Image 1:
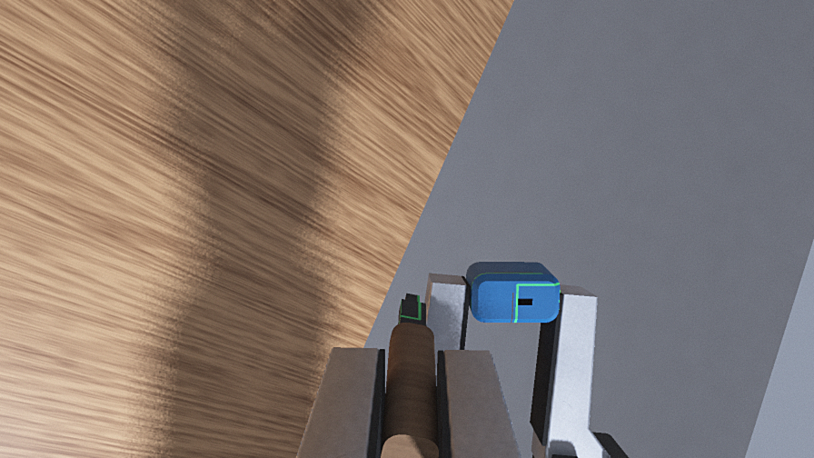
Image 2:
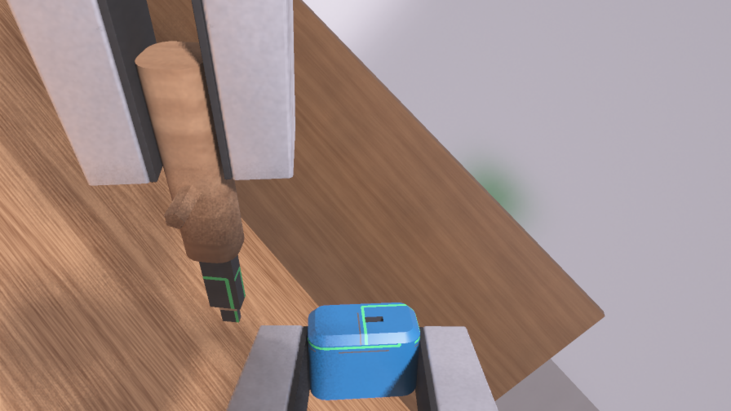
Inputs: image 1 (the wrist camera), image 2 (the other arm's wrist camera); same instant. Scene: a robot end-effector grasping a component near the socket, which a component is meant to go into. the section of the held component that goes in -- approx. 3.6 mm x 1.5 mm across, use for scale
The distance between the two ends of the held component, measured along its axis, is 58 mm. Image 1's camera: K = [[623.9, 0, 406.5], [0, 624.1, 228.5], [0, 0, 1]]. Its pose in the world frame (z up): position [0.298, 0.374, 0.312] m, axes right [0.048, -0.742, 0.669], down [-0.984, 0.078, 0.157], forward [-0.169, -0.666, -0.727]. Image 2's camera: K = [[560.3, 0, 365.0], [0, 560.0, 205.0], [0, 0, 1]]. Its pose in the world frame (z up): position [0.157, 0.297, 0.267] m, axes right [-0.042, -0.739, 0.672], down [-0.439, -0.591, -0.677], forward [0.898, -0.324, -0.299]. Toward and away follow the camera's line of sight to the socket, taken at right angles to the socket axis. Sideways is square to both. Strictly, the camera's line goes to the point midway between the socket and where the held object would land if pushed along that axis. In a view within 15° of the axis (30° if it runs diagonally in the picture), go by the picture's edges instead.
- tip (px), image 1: [412, 296]
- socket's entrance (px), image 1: [525, 301]
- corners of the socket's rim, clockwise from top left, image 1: [517, 298], [532, 298], [532, 305], [517, 305]
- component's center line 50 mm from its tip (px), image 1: [410, 425]
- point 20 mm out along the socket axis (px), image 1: [542, 326]
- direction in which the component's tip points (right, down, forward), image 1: [0.02, -0.38, 0.92]
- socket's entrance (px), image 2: [374, 319]
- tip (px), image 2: [232, 319]
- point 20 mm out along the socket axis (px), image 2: [376, 236]
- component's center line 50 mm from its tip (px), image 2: [185, 106]
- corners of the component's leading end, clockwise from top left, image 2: [224, 315], [241, 317], [239, 322], [222, 321]
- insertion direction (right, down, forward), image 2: [-0.02, 0.90, 0.44]
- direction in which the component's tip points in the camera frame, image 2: [-0.01, 0.78, 0.63]
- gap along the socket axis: 0.4 mm
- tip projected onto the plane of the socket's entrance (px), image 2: [232, 320]
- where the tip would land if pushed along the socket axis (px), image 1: [412, 296]
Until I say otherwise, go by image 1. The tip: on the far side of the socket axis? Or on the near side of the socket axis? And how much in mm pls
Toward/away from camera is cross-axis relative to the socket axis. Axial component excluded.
near side, 12.4 mm
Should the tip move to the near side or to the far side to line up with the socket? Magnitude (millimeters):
far side, 12.4 mm
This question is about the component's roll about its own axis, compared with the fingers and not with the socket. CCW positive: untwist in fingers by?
+11°
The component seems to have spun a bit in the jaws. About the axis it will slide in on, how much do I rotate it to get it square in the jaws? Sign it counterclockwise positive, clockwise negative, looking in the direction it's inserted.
11°
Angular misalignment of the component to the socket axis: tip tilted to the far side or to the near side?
near side
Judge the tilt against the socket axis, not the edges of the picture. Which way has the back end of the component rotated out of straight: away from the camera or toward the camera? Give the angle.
Away from the camera, 11°
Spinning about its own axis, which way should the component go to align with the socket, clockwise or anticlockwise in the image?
It should go anticlockwise.
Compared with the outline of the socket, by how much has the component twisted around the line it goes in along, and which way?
Clockwise, 11°.
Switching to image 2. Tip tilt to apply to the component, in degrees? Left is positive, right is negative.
+2°
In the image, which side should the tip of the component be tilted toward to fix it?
Left
